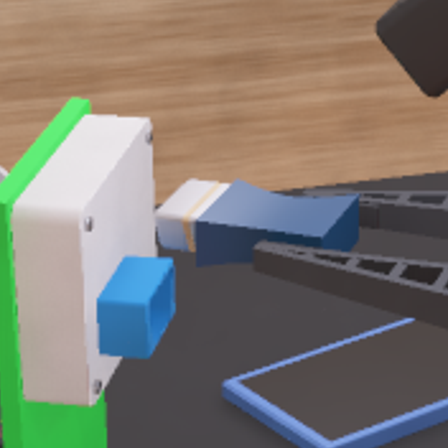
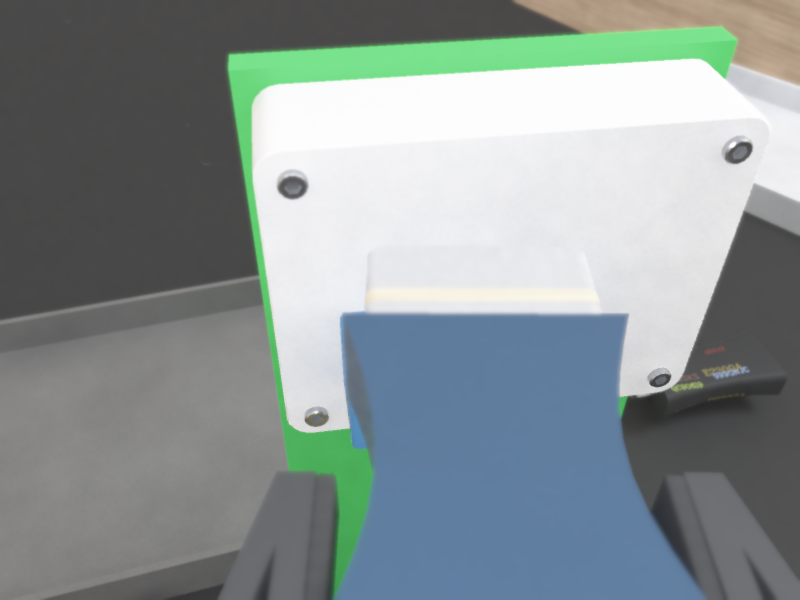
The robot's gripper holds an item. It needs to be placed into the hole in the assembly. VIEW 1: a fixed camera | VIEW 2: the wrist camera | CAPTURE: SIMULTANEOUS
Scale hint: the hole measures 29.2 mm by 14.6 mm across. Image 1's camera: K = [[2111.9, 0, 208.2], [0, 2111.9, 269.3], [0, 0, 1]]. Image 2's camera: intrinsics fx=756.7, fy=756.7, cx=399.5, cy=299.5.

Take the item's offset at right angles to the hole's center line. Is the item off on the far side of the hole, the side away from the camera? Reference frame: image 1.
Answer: No

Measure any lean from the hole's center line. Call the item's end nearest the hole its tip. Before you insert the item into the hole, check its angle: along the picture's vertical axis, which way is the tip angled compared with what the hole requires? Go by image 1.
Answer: Up

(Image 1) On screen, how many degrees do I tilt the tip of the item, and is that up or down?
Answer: 4°, down

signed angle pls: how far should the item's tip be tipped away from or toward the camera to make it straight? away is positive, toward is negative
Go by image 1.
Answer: -8°

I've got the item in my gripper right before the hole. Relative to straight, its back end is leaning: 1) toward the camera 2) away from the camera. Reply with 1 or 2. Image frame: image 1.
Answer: 1

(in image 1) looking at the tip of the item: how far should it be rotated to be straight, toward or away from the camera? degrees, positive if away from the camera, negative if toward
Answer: -8°

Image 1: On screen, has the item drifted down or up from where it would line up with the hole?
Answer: Up

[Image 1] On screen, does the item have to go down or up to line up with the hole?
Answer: Down
